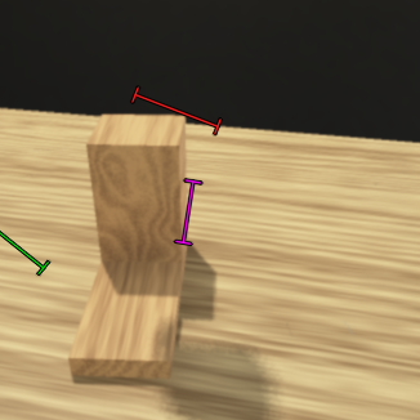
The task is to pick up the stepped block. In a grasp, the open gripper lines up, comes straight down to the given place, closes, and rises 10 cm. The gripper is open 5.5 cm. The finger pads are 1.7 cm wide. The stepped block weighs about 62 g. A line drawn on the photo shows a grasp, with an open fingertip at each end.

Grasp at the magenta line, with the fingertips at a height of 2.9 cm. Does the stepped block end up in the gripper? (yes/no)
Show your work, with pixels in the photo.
Open fingertips: (183, 242) and (193, 181)
Way in: clear.
The fingers overlap it by 3.7 cm from their tips.
Width at the pads: 3.2 cm
Once gripped, the pads press on it head-on.
Weight: about 62 g
Center of mass: (141, 220), 2.0 cm horizontally from the middle of where it's gripped
The pads can hold that.
Answer: yes
